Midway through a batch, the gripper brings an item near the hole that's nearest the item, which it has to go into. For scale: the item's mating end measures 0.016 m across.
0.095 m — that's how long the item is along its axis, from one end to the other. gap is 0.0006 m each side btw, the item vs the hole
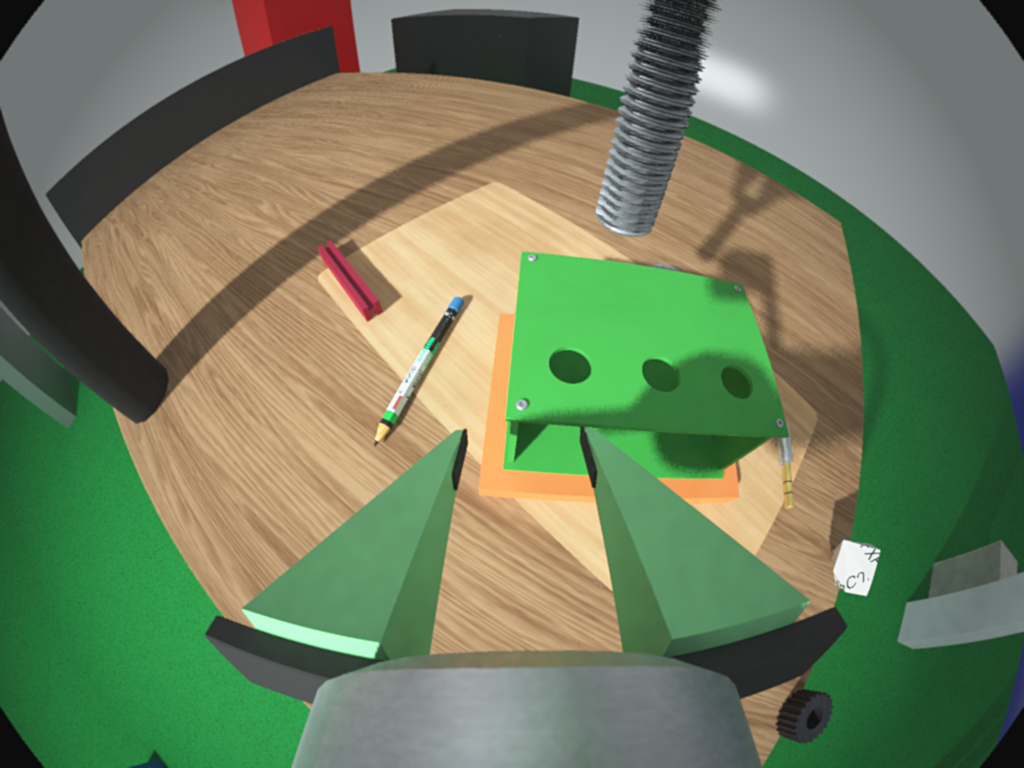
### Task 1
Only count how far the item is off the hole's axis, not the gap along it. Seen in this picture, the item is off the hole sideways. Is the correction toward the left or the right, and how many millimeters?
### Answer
Toward the left, 3 mm
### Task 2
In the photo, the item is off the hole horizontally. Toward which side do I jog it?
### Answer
The left side
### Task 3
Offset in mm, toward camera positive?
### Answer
-4 mm
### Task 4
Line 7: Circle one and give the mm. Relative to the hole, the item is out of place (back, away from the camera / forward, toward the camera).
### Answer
Back, away from the camera, 4 mm
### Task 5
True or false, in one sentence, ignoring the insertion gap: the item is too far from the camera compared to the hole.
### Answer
True, it is too far from the camera.
